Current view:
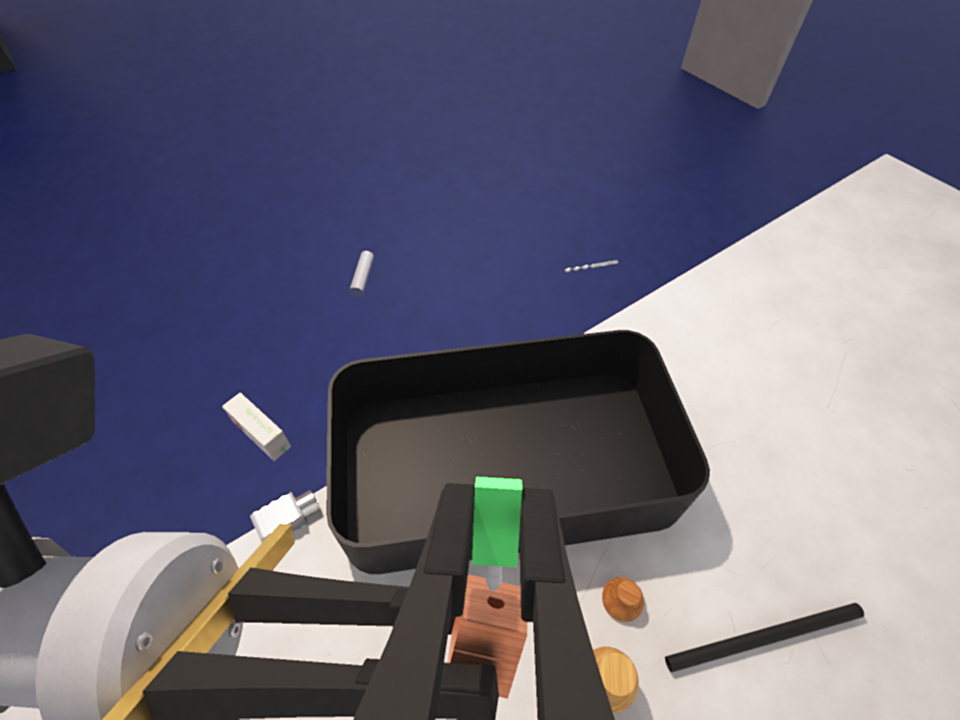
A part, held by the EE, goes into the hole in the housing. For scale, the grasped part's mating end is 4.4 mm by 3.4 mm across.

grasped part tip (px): x=493, y=589
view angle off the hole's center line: 50°
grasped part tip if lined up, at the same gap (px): x=500, y=585
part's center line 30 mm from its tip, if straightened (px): x=519, y=496
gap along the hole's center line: 5.7 mm
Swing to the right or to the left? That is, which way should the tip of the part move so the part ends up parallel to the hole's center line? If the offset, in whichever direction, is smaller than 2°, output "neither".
left
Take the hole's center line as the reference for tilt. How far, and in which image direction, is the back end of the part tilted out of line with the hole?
11° to the left
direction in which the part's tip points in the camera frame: [-0.04, 0.96, 0.27]
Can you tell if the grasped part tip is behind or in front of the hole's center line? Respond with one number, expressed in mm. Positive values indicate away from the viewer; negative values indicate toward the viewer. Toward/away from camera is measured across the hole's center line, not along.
-2.5
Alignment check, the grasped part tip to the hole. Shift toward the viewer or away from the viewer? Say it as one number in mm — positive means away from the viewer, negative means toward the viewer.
+2.5
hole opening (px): x=495, y=601
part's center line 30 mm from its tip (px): x=498, y=492
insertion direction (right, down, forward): [-0.22, 0.93, 0.28]
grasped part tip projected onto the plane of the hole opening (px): x=488, y=605
